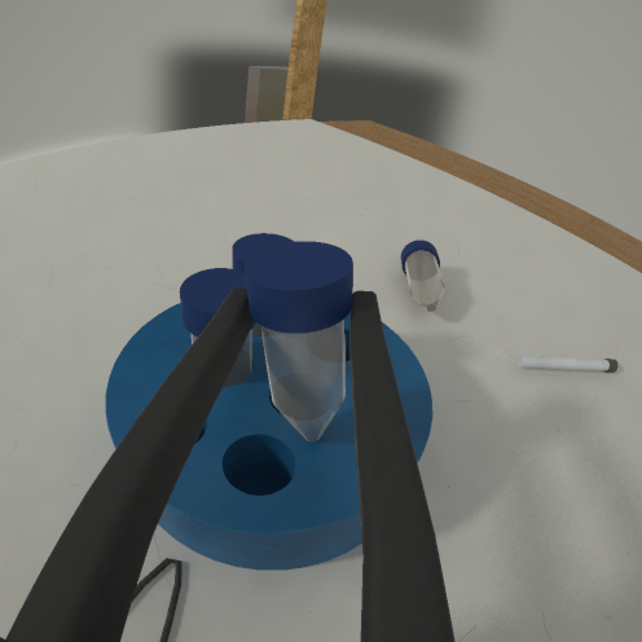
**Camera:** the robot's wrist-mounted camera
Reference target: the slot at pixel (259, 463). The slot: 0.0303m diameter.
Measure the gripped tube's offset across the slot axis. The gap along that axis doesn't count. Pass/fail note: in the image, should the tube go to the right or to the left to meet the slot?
To the left
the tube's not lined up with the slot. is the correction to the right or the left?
to the left
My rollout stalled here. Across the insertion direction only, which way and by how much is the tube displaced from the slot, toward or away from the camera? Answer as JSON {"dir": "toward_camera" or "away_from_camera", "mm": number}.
{"dir": "away_from_camera", "mm": 15.7}
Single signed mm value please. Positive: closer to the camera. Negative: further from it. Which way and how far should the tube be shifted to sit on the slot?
15.7
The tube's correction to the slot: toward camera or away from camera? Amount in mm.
Toward camera, 15.7 mm.
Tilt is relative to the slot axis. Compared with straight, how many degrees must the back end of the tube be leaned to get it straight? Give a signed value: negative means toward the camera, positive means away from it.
-4°
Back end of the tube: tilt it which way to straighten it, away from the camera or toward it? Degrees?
Toward the camera, 4°
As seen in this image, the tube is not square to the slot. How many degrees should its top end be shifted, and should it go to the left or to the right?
8 degrees, to the right
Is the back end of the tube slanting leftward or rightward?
It slants leftward.
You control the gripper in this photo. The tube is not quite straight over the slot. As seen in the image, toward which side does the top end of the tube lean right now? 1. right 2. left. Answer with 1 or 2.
2
